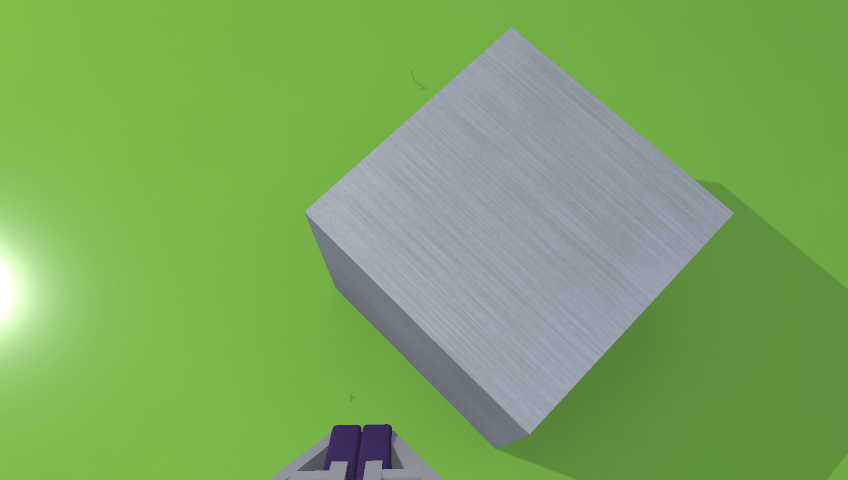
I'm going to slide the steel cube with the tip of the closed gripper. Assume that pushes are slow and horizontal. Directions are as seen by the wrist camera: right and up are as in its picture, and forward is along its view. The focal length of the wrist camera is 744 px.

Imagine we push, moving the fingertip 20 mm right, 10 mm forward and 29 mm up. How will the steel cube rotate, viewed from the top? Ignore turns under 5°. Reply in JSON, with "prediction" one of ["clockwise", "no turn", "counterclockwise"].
{"prediction": "no turn"}
